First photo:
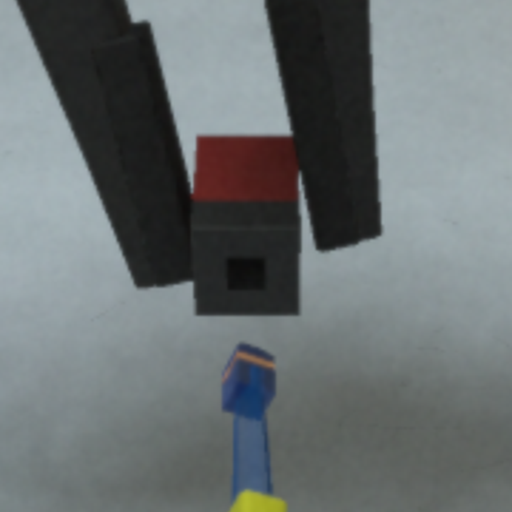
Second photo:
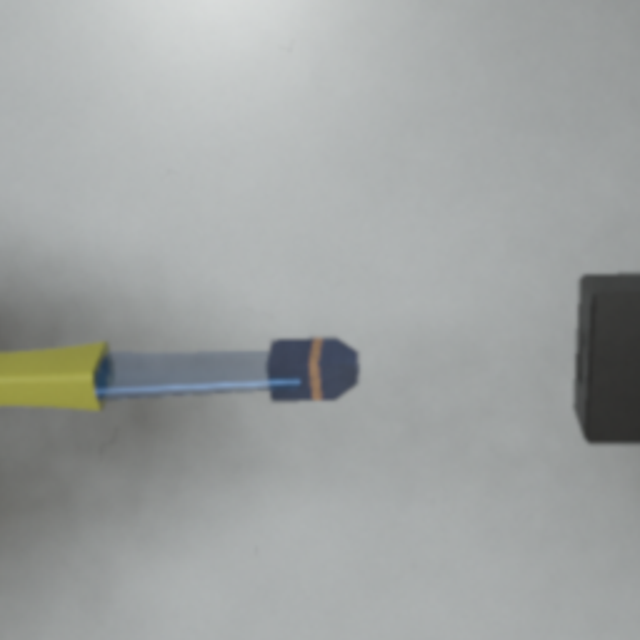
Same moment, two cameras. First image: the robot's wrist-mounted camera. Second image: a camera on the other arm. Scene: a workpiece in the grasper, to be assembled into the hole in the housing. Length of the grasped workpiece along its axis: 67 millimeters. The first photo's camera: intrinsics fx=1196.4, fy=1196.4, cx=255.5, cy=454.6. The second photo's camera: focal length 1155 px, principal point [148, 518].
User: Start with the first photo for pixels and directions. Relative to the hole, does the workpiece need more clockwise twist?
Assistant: No.

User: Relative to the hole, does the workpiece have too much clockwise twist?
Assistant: Yes.

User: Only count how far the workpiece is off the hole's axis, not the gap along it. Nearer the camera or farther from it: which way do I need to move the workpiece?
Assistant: Farther from it.
